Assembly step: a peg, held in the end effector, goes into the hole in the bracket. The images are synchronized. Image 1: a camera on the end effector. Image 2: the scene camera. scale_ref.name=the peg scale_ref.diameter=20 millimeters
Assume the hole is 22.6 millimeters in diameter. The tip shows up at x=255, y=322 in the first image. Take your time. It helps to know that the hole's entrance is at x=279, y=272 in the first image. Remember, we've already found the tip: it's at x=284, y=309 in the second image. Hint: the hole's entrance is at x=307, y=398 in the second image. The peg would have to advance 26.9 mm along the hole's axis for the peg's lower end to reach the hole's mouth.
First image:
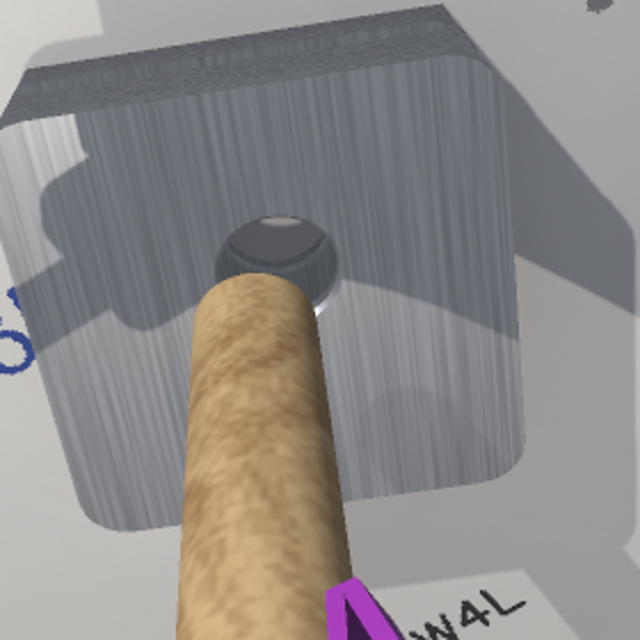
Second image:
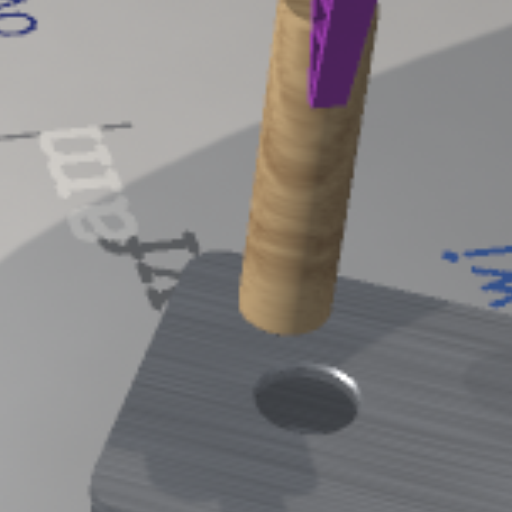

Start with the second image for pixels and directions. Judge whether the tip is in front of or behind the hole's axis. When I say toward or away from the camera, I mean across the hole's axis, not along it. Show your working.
The second image: tip at x=284, y=309, hole at x=307, y=398
The first image: tip at x=255, y=322, hole at x=279, y=272
Let g be the gap along the axis, d the offset away from the second image's camera, and s the offset to the right in the second image
s ≈ -8.0 mm
In the second image it looks 18.3 mm out along the axis: 0.75 g + 0.66 d + 0.01 s = 18.3
In the first image it looks -4.6 mm across the axis (right is positive): 0.98 d + 0.21 s = -4.6
Solving: g = 27.1 mm, d = -3.0 mm
Final answer: In front
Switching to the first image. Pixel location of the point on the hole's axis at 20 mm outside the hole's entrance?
x=284, y=332
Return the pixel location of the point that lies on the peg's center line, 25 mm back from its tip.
x=259, y=421
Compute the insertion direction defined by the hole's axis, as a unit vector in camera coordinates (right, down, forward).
[-0.03, -0.41, 0.91]
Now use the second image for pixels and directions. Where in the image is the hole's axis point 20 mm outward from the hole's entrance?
x=318, y=329
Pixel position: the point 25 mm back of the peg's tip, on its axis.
x=297, y=218
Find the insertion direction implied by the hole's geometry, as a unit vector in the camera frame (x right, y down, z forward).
[0.01, 0.72, 0.69]
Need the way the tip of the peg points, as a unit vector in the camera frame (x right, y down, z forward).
[0.01, 0.72, 0.69]
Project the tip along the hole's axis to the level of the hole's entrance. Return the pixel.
x=270, y=401
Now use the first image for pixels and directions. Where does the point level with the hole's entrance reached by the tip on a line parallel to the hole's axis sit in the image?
x=251, y=241
